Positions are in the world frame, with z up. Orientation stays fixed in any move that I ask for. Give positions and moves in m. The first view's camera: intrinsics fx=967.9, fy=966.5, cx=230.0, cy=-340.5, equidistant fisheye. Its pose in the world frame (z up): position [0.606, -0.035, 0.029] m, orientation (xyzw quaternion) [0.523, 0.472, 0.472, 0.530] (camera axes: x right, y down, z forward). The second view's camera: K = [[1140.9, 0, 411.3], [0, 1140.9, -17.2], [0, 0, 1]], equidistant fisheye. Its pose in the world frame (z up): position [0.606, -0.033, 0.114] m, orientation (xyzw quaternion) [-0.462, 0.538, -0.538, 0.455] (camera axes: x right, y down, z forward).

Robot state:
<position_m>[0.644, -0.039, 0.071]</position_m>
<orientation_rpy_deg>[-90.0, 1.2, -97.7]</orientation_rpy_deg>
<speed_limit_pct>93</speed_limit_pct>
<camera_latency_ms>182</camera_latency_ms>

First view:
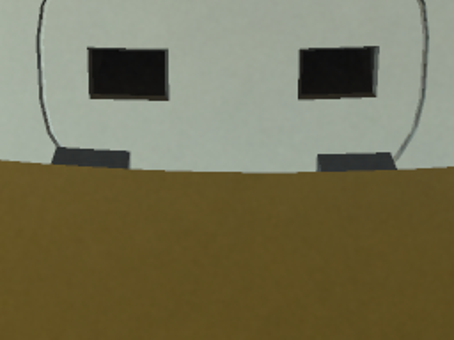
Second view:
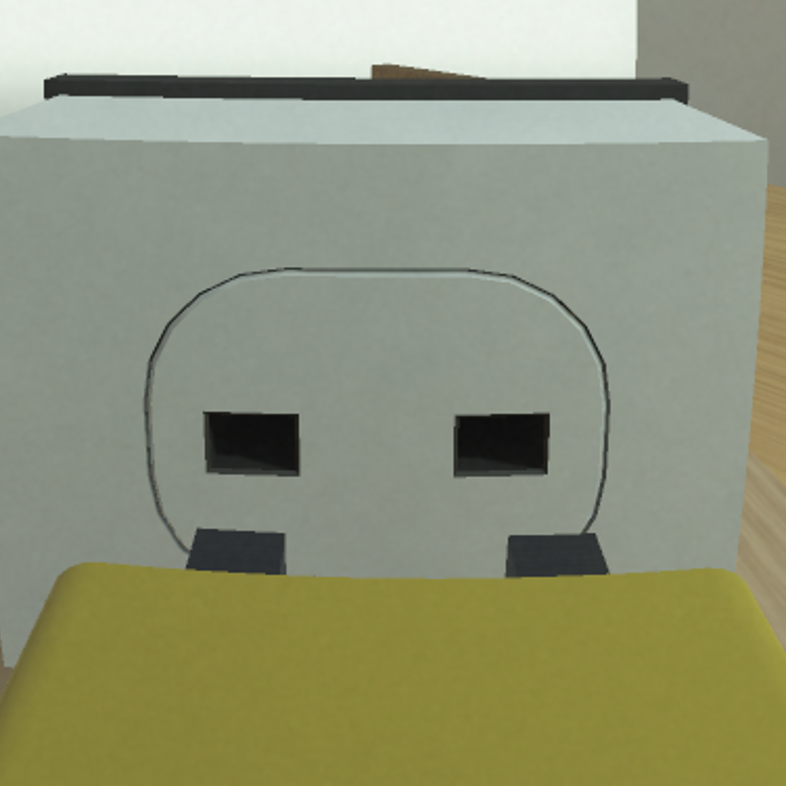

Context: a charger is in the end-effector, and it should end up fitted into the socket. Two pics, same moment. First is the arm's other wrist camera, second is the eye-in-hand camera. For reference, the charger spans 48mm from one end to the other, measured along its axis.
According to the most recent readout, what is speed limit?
93%

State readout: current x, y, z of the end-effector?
[0.644, -0.039, 0.071]

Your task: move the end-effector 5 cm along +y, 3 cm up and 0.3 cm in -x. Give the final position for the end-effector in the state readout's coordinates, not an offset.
[0.641, 0.011, 0.101]

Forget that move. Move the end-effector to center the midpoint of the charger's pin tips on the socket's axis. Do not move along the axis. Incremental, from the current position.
[0.000, 0.001, 0.000]
